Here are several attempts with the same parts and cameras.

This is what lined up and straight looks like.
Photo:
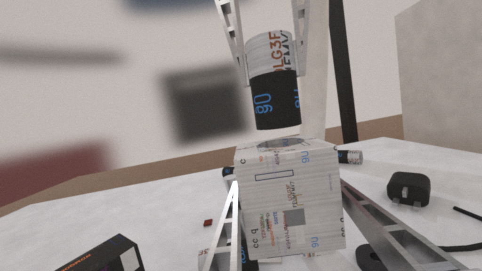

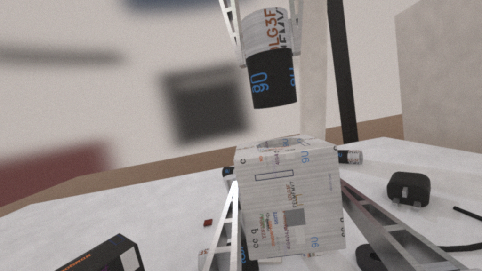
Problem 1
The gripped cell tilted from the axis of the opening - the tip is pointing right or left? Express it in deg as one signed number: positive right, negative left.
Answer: 0

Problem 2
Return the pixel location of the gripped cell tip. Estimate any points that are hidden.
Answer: [275, 105]

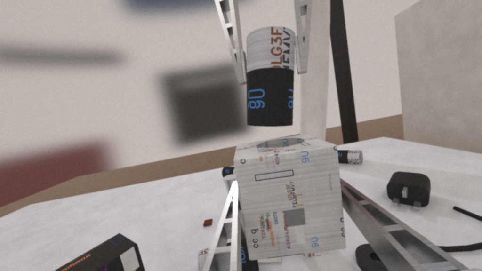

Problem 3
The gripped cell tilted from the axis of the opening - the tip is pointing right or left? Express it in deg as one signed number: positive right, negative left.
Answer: -8

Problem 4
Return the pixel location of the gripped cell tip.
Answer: [269, 125]

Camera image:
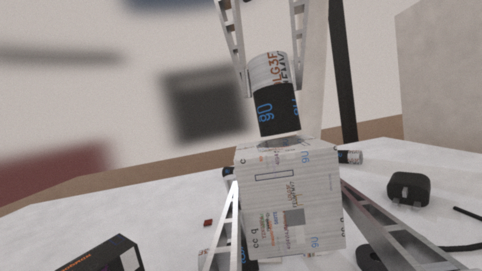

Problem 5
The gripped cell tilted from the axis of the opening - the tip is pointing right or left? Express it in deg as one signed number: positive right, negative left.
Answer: 3

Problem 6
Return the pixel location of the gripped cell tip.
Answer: [280, 133]
